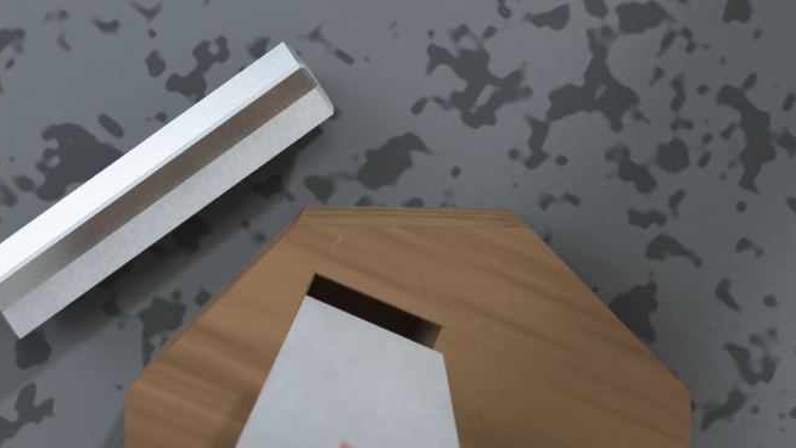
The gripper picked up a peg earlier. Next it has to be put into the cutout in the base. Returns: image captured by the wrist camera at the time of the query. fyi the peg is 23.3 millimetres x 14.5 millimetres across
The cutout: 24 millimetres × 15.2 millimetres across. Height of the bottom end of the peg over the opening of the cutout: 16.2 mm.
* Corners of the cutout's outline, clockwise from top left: [315, 274], [442, 327], [407, 408], [280, 355]
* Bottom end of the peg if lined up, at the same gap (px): [361, 370]
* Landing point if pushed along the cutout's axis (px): [356, 339]
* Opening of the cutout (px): [361, 341]
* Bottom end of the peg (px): [355, 367]

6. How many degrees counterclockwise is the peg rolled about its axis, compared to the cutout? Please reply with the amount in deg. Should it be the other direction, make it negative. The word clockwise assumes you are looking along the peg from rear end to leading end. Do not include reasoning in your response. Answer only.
0

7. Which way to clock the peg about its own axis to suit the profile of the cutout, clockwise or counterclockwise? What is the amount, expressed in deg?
0°
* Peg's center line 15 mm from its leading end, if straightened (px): [355, 399]

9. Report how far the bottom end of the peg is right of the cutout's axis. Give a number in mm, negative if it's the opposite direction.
-0.9

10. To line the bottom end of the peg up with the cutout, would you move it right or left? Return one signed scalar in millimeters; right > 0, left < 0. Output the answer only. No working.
0.9
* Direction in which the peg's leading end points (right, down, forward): [0.00, 0.00, 1.00]

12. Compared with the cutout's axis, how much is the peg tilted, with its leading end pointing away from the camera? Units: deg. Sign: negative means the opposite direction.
1

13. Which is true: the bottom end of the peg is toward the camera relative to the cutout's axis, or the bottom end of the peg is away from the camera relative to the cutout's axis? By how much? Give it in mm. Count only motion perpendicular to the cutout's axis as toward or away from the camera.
0.4 mm toward
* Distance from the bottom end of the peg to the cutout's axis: 1.0 mm
